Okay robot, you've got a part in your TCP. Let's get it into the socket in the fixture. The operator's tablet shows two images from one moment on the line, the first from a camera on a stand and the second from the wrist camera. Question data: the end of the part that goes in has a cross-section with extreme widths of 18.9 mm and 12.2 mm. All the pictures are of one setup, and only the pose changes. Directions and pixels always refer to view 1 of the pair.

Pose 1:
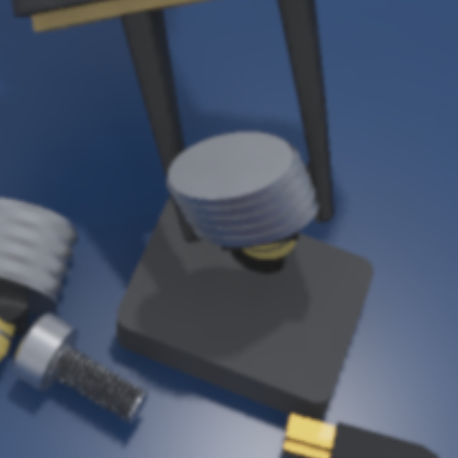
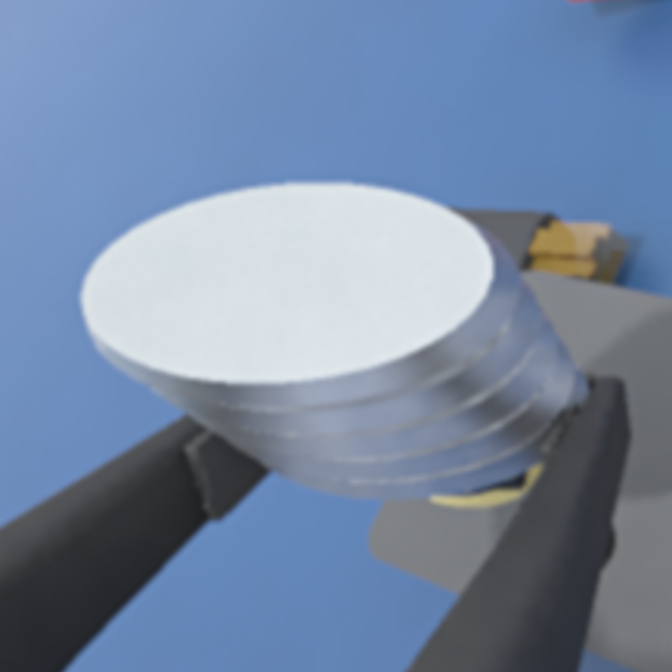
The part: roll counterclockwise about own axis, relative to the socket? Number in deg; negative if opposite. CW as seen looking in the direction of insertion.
+22
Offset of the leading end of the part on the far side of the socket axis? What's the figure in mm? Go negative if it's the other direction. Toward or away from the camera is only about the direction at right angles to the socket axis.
-4.2
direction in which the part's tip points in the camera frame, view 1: [0.30, 0.60, 0.74]

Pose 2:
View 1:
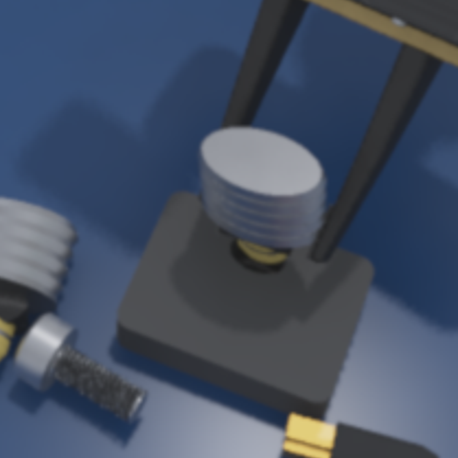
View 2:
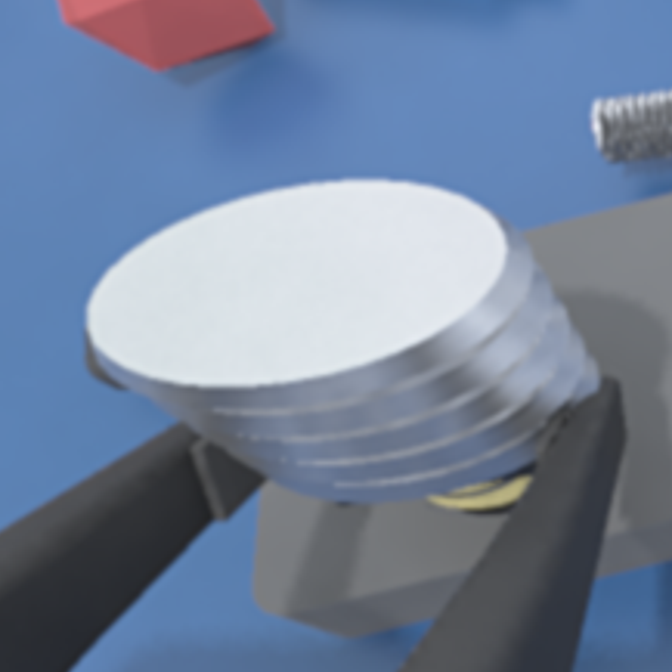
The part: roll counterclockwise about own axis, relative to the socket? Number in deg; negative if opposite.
-2
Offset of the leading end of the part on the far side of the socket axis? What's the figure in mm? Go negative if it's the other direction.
+1.0
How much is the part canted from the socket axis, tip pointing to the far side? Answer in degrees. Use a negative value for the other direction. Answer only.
-2
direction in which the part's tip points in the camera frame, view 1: [0.07, 0.66, 0.75]

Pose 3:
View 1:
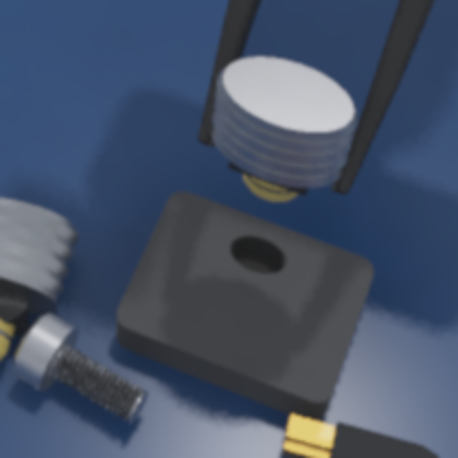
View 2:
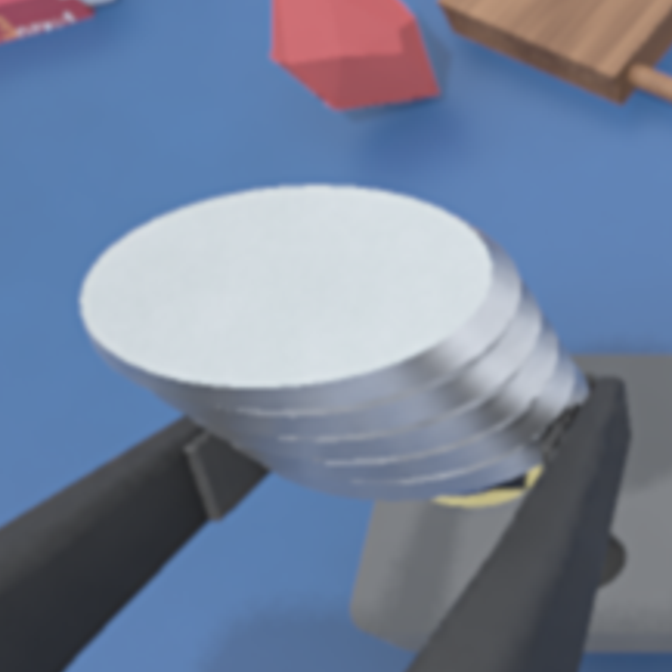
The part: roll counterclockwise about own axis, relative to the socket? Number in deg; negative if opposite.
0
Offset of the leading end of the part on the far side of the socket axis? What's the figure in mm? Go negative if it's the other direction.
0.0
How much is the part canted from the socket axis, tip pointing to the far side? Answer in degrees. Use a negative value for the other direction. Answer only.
0
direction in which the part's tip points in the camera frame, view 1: [-0.04, 0.62, 0.78]

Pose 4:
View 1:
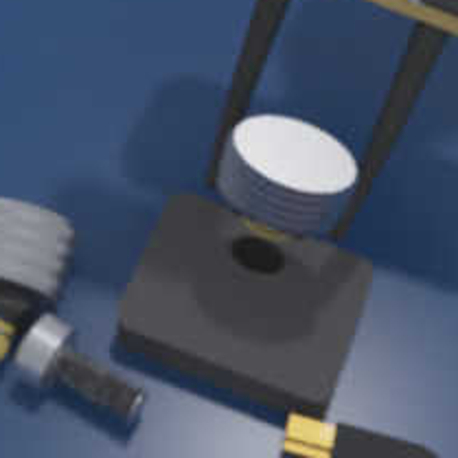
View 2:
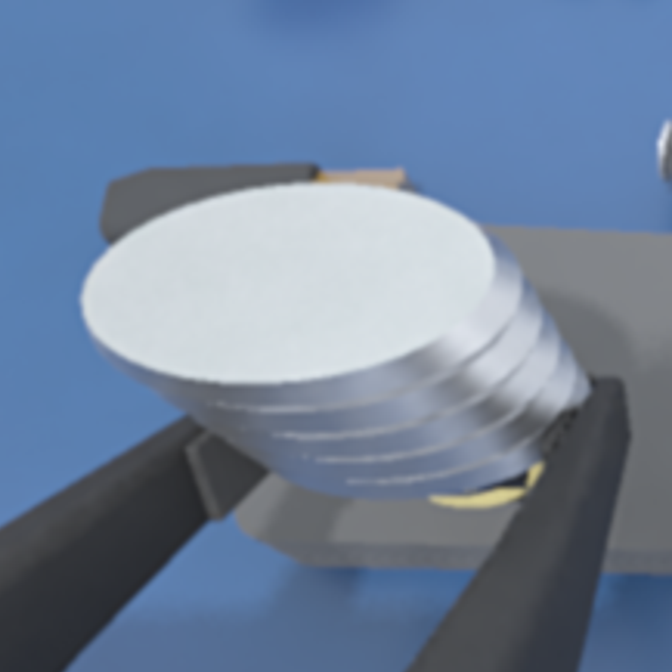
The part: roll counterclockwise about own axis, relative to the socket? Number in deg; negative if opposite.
+1
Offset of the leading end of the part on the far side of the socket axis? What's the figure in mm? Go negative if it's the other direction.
+5.7
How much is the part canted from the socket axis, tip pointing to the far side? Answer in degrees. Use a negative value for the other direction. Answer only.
+3
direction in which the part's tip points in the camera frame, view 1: [-0.10, 0.55, 0.83]

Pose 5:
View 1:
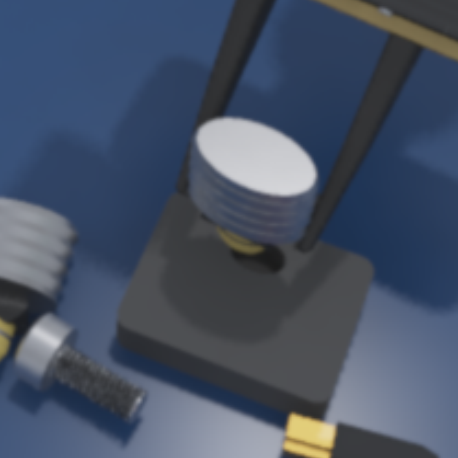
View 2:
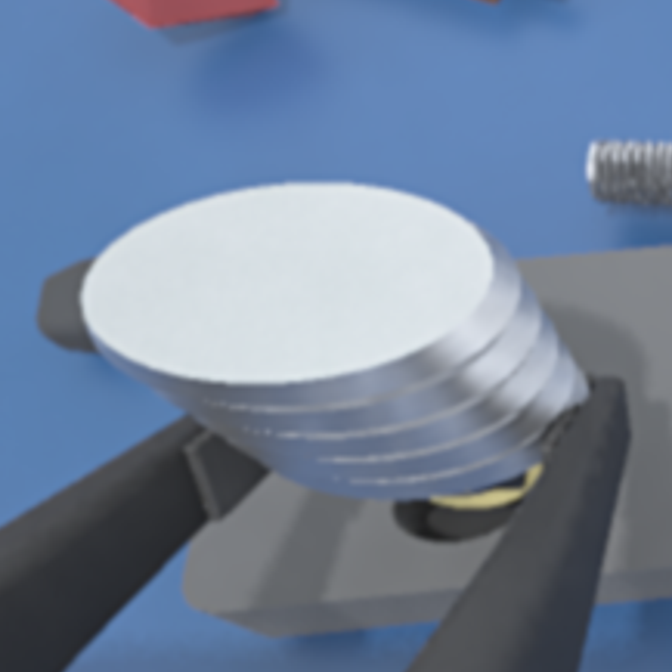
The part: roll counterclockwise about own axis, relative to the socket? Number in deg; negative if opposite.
-6
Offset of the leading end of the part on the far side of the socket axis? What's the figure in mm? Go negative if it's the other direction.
+0.8
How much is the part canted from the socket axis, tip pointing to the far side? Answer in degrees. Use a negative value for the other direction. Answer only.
0
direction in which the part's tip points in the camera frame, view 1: [-0.04, 0.62, 0.78]

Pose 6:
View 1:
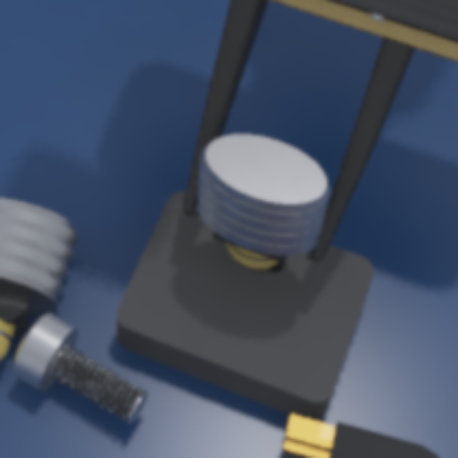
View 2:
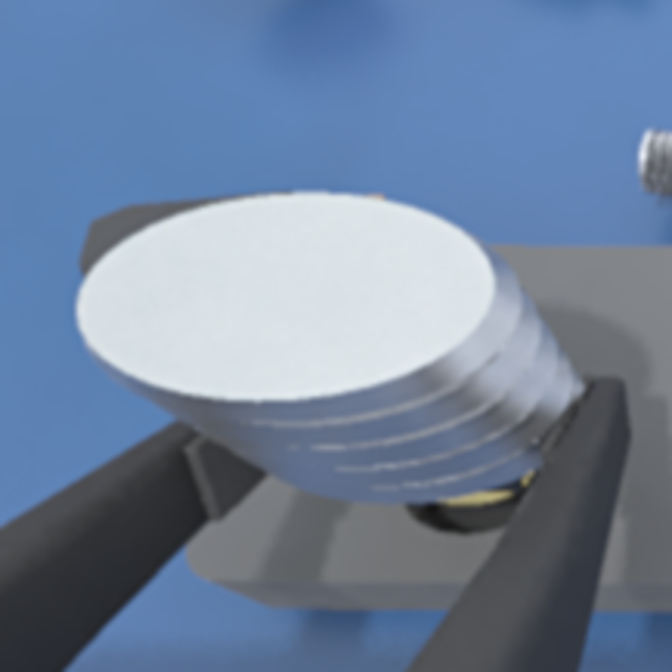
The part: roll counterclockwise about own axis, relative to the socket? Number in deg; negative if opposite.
0
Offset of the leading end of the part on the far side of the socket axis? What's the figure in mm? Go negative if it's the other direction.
-1.9
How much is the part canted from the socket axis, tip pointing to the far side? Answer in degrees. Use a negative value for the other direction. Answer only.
-2
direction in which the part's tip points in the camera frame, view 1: [-0.03, 0.65, 0.76]
